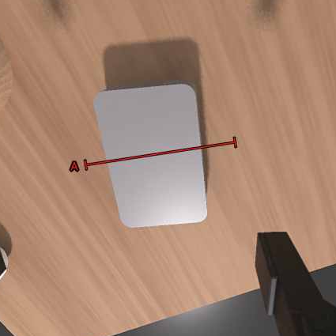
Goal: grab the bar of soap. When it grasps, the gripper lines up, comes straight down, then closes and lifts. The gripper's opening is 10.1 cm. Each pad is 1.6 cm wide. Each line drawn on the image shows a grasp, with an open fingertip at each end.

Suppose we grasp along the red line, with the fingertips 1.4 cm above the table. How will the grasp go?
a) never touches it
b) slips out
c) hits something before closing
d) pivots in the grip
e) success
e
